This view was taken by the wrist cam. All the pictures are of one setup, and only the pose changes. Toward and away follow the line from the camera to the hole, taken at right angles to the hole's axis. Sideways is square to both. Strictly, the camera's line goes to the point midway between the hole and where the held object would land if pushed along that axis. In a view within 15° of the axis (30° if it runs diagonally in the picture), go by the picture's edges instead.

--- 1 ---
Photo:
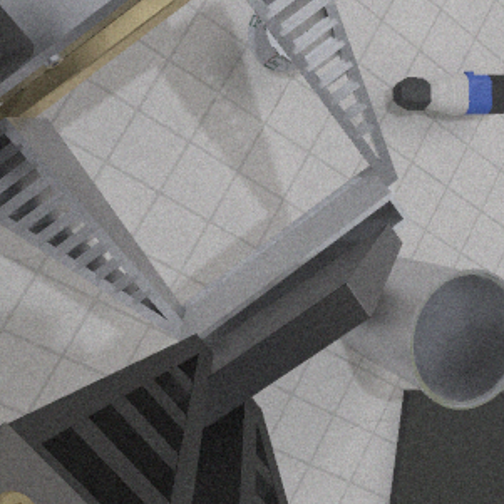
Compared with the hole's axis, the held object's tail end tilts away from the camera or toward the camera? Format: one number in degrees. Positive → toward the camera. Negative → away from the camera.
10

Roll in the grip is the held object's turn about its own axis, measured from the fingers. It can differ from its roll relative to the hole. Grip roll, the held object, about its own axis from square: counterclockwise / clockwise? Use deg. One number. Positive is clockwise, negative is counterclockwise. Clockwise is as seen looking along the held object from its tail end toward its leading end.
-1
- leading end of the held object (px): x=286, y=307
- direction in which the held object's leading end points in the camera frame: [0.14, -0.06, 0.99]

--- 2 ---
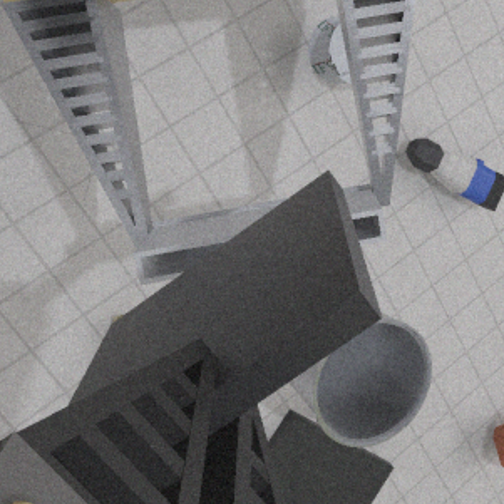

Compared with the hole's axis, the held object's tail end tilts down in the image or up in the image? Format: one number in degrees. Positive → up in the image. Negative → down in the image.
-5

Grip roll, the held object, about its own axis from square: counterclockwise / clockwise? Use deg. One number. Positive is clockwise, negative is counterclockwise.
0
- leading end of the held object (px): x=225, y=256
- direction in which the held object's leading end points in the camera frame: [-0.08, -0.25, 0.97]

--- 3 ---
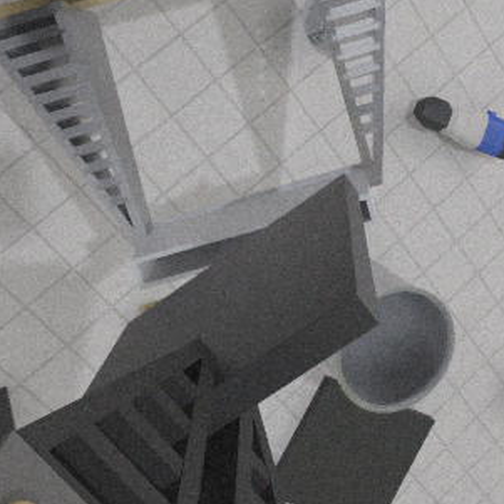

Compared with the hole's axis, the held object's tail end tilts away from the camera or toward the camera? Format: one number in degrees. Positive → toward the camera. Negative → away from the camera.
0

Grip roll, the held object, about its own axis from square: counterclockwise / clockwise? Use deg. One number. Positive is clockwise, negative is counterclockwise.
0
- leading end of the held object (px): x=241, y=258
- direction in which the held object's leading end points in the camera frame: [-0.03, -0.24, 0.97]

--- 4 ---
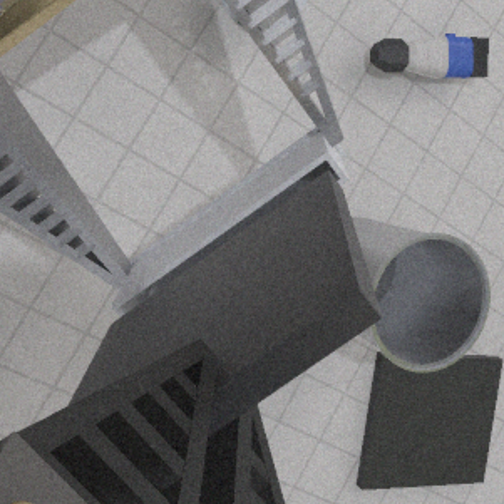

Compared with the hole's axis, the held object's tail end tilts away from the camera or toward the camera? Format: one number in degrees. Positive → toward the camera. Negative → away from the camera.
0

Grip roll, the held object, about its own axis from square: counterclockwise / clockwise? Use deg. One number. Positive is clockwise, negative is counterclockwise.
0
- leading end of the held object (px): x=225, y=256
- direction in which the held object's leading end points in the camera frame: [-0.08, -0.25, 0.97]

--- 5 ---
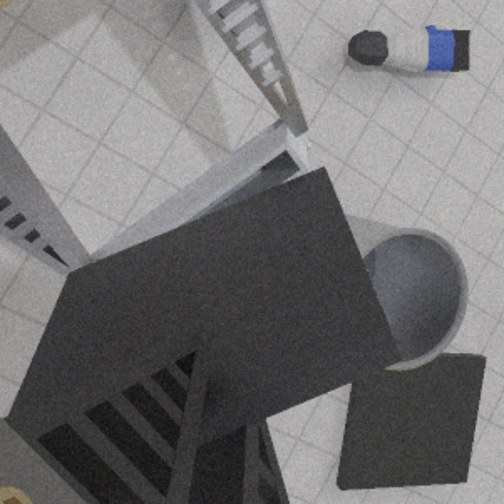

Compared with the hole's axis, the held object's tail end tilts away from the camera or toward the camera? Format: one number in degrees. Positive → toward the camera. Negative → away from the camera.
-4

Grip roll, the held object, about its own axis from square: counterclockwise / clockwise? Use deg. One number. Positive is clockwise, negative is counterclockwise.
14
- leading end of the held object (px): x=202, y=228
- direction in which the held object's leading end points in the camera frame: [-0.16, -0.35, 0.92]

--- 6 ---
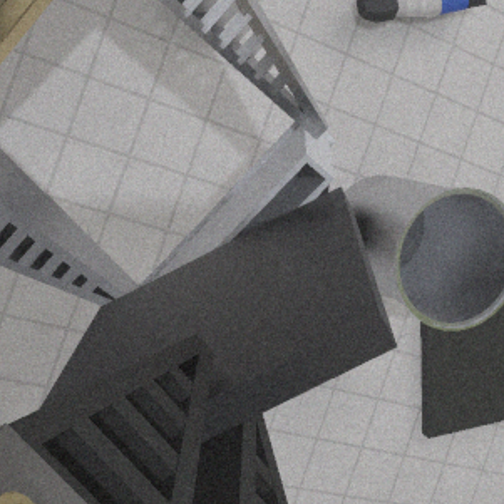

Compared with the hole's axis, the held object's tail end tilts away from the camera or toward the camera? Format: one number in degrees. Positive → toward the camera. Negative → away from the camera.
6

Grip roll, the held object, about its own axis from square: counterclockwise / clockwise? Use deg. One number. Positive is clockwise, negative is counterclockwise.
9
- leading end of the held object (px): x=225, y=256
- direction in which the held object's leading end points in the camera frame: [-0.08, -0.25, 0.97]

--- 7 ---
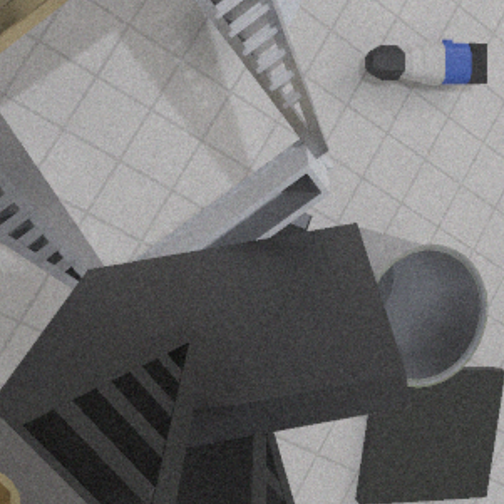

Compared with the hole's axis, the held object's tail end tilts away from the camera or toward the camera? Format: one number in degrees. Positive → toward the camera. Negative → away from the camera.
0

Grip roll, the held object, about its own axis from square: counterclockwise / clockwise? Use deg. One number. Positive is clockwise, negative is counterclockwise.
26
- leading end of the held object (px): x=225, y=256
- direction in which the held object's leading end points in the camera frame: [-0.08, -0.25, 0.97]
